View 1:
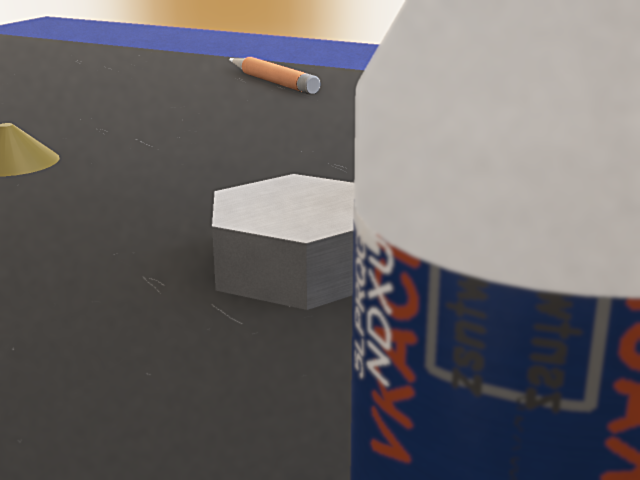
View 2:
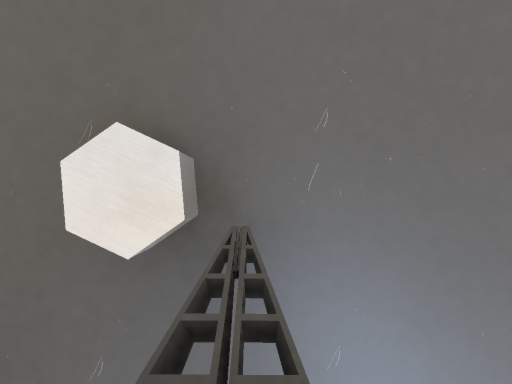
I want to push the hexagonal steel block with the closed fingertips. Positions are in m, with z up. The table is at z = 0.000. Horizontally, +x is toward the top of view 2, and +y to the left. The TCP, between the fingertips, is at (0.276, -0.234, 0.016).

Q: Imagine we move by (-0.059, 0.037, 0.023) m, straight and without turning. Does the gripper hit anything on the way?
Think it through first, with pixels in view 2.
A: Path of the gripper's tip: (240, 230) to (161, 358)
Height above the table: 0.016 m to 0.039 m
Nothing is in the way.
Answer: No.
